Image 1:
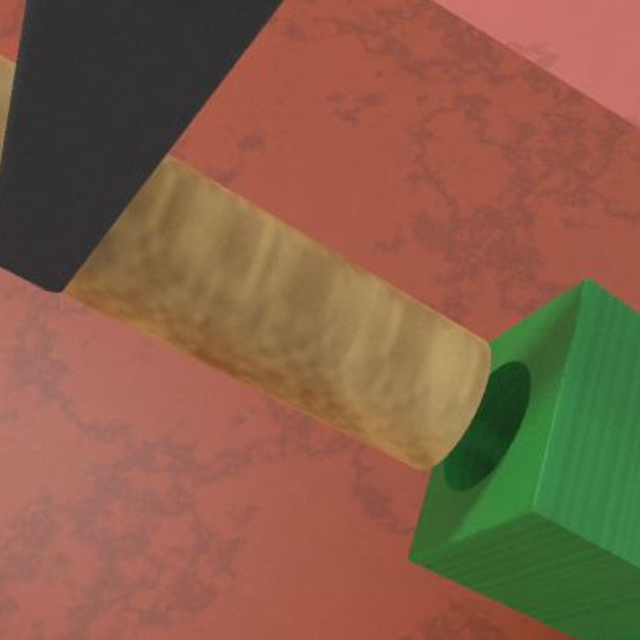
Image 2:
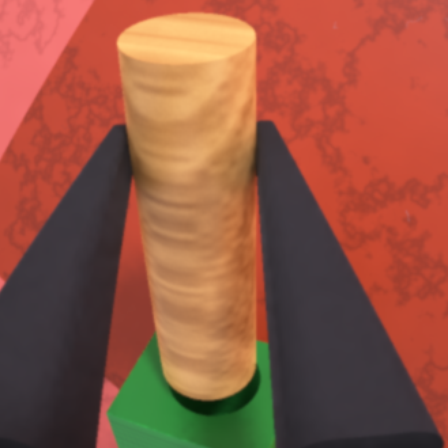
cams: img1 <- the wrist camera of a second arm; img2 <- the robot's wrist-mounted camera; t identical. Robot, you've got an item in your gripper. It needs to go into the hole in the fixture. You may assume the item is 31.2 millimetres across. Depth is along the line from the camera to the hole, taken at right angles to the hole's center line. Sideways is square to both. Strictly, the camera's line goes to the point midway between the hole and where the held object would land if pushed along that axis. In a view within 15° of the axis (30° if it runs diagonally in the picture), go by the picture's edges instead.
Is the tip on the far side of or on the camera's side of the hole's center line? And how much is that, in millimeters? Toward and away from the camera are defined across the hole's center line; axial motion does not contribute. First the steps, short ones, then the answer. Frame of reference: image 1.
Image 1: tip at (448, 404), hole at (485, 426)
Image 2: tip at (209, 362), hole at (214, 377)
Let g be the gap along the axis, d the offset away from image 1's camera, and s the offset downward in image 1
s ≈ -0.2 mm
In image 1 it looks 9.2 mm out along the axis: 0.91 g + 0.41 d = 9.2
In image 2 it looks -1.3 mm across the axis (right is positive): 0.85 d - 0.53 s = -1.3
Solving: g = 10.9 mm, d = -1.7 mm
Final answer: 1.7 mm to the camera's side
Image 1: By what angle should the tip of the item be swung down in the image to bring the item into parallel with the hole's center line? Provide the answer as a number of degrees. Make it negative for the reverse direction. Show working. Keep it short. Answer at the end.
Tip at (448, 404)
50 mm back along its center line: (235, 289)
If it were straight, that would be at (238, 284)
The difference has a component of 5.9 px down in the image
At about 5.24 px/mm, that's 5.9 / 5.24 = 1.1 mm
Its rear end leans asin(1.1 / 50) = 1° that way, so its tip points up in the image
Final answer: 1
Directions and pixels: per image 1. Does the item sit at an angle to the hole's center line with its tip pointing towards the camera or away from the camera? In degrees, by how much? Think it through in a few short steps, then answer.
If it were straight, the item would be seen about 68° from end-on
It's seen about 69° from end-on
Its rear end leans 69 - 68 = 1° away from the camera, so its tip points towards the camera
Final answer: 1° towards
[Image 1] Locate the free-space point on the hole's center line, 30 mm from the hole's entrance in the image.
(371, 361)
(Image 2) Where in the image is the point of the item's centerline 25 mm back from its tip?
(204, 312)
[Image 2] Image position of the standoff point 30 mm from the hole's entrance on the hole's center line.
(209, 323)
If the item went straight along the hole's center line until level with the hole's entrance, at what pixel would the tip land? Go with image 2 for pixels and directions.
(210, 380)
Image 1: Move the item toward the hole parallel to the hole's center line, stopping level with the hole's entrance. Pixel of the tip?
(488, 427)
